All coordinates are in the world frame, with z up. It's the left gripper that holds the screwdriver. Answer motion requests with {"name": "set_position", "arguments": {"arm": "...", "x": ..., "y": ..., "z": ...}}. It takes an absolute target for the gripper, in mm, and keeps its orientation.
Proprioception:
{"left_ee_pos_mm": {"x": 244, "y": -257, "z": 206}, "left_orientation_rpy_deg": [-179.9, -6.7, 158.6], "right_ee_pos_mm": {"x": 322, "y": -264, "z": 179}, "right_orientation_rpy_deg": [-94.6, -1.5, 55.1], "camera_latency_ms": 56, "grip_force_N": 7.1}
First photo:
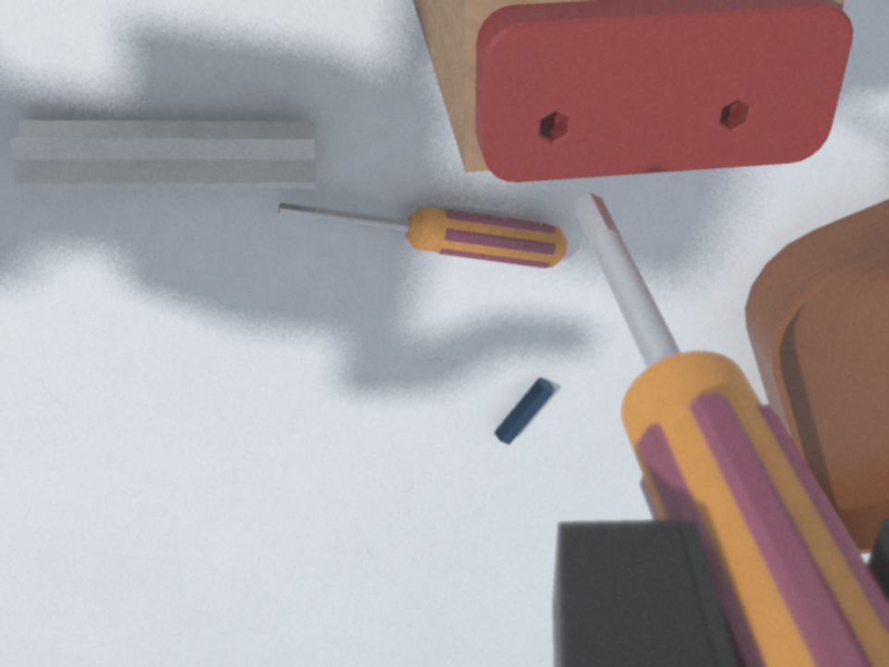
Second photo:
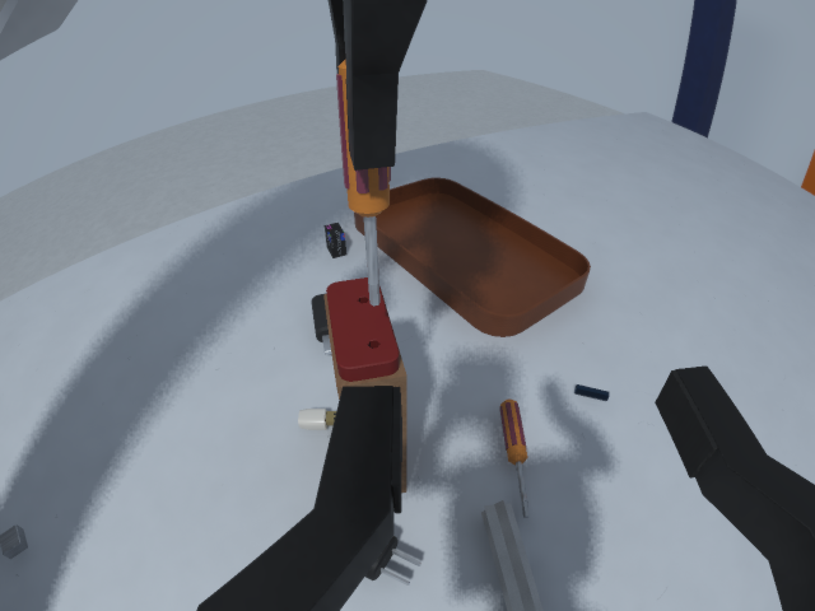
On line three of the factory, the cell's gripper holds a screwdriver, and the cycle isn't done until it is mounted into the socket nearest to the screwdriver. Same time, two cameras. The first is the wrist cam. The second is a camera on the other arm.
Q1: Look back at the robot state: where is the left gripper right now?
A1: {"x": 244, "y": -257, "z": 206}
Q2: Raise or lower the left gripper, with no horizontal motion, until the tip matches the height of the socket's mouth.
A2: {"name": "set_position", "arguments": {"arm": "left", "x": 244, "y": -257, "z": 185}}
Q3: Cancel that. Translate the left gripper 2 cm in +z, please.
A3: {"name": "set_position", "arguments": {"arm": "left", "x": 244, "y": -257, "z": 226}}
